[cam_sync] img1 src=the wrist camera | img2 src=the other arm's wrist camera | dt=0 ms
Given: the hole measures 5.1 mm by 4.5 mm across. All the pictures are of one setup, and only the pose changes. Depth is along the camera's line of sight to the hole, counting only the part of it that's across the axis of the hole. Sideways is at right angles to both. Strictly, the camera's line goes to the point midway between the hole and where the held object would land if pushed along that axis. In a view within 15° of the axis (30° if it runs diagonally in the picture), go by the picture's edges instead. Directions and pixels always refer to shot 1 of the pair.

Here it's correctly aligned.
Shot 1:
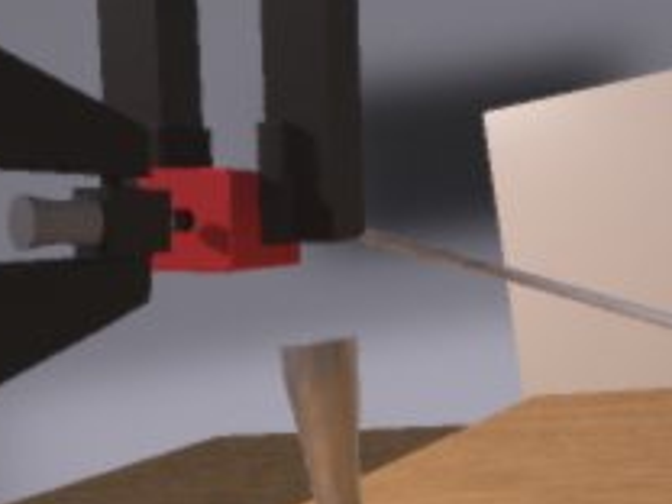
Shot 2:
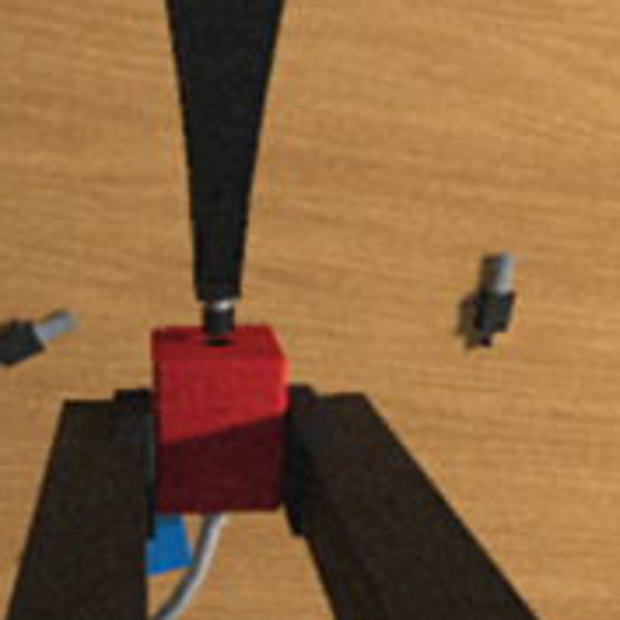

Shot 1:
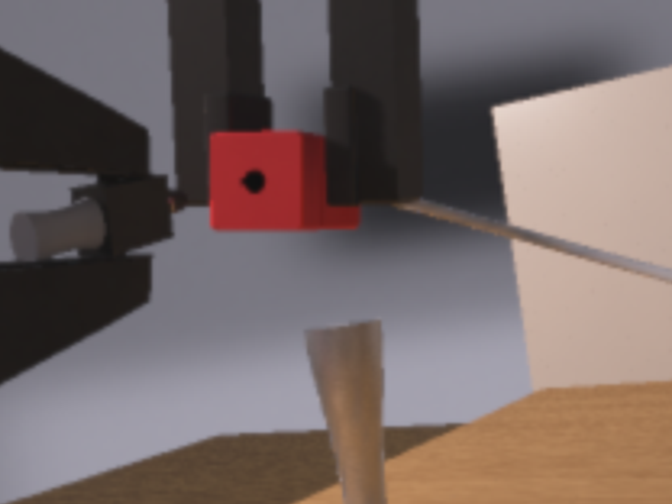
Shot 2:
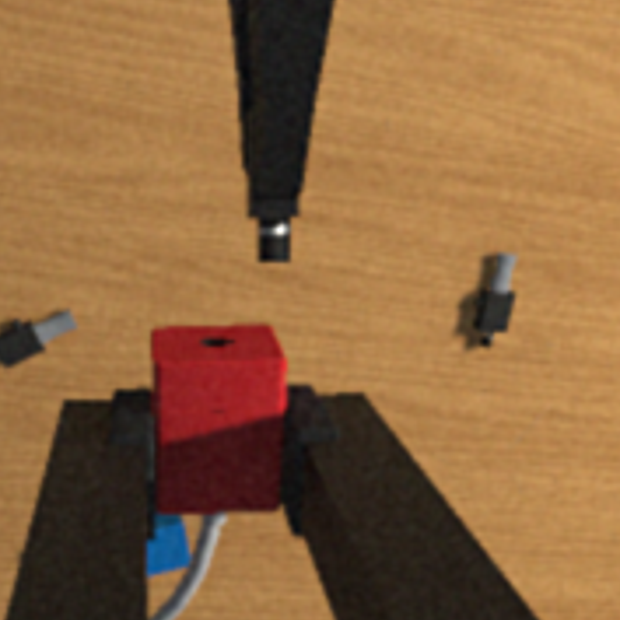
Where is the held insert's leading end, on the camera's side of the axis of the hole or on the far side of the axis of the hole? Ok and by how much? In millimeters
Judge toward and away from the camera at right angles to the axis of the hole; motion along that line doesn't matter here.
Far side, 8 mm
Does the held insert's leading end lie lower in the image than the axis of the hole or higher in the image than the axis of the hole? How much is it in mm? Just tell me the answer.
Lower, 4 mm
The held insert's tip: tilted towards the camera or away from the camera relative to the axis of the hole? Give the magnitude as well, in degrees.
Away, 1 degree
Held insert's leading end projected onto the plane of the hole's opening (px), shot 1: [214, 200]
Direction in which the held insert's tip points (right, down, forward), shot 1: [0.29, -0.19, 0.94]
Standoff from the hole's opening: 11 mm

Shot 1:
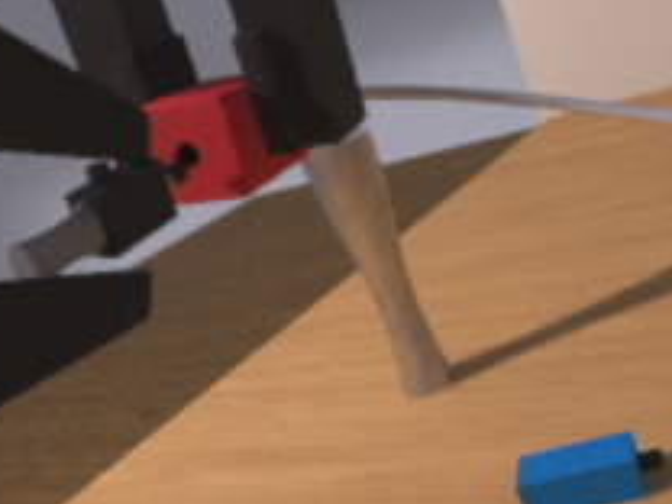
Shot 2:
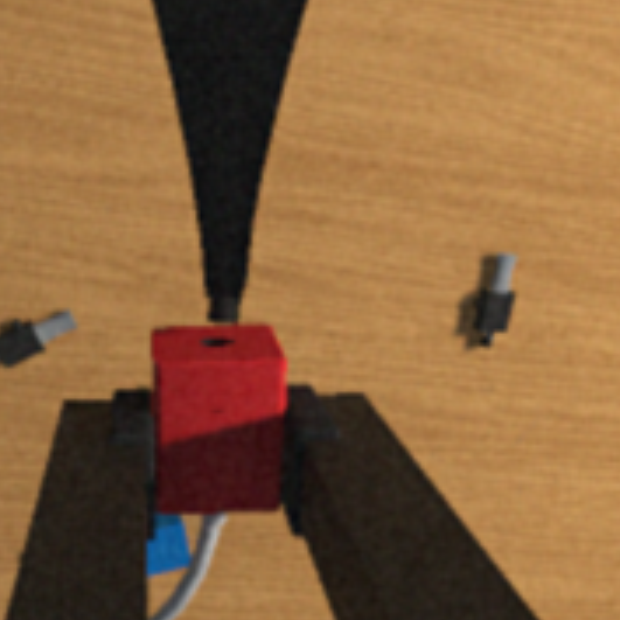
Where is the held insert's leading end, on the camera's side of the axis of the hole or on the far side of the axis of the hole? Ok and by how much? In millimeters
Far side, 1 mm
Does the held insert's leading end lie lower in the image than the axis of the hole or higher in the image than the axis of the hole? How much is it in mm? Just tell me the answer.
Lower, 2 mm
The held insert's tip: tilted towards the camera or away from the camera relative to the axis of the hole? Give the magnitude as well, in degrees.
Towards, 7 degrees
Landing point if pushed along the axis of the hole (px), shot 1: [187, 167]
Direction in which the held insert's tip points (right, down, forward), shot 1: [0.35, -0.44, 0.83]
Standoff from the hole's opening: 3 mm

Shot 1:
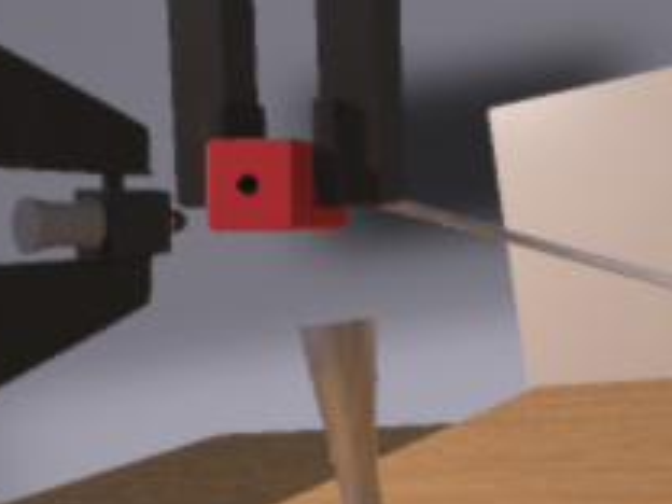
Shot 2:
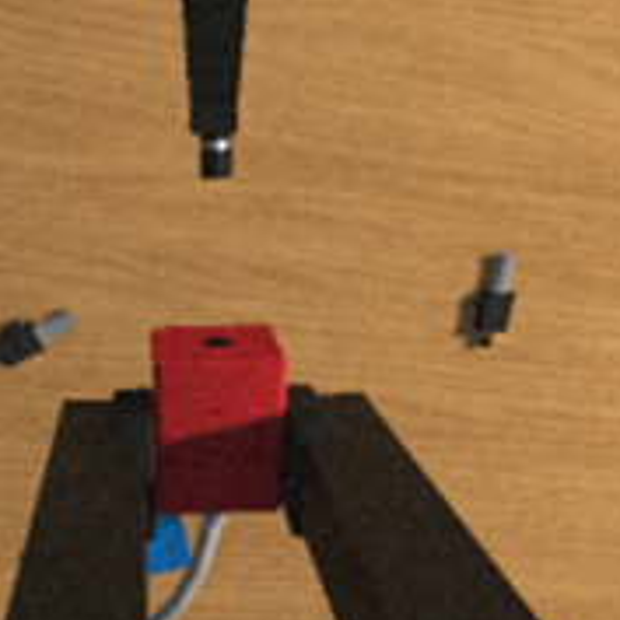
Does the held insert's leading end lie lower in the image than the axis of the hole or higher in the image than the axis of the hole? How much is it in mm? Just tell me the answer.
Lower, 7 mm
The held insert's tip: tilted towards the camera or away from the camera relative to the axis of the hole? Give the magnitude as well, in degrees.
Away, 2 degrees
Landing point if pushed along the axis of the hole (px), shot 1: [248, 220]
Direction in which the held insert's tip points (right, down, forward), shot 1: [0.27, -0.02, 0.96]
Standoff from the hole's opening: 23 mm
